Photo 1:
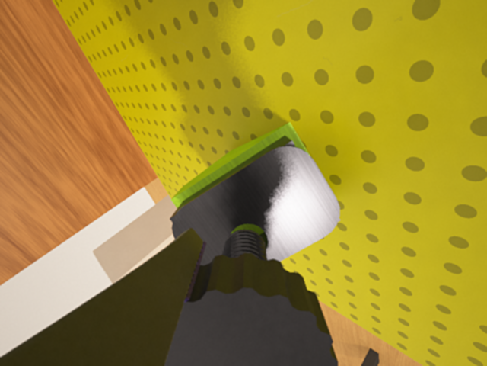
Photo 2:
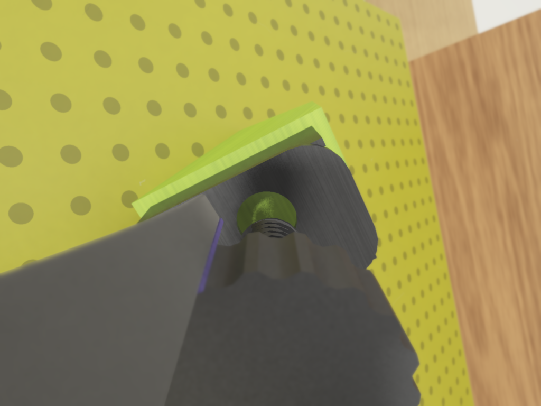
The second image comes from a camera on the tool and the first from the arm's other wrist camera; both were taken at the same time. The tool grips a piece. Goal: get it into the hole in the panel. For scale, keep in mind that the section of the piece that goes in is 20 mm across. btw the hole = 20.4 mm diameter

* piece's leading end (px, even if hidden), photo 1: x=244, y=247
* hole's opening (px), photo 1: x=248, y=242
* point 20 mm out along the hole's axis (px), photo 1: x=247, y=264
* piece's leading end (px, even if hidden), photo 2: x=270, y=246
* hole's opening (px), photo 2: x=266, y=220
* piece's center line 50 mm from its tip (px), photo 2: x=274, y=360
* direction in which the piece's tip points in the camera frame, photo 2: [-0.02, -0.32, 0.95]
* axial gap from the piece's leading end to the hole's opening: 12 mm
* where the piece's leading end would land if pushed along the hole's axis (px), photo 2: x=269, y=231
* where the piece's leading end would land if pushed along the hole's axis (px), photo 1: x=245, y=235
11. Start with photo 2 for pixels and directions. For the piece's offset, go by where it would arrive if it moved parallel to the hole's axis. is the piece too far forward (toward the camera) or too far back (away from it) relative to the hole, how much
too far back, 4 mm
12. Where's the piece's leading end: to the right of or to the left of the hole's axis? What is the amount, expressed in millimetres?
right, 1 mm
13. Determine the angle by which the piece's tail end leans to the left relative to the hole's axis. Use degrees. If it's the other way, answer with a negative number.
0
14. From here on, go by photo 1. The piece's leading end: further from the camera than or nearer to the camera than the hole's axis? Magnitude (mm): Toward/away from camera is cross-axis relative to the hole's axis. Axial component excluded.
nearer, 4 mm
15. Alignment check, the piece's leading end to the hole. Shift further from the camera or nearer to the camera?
further
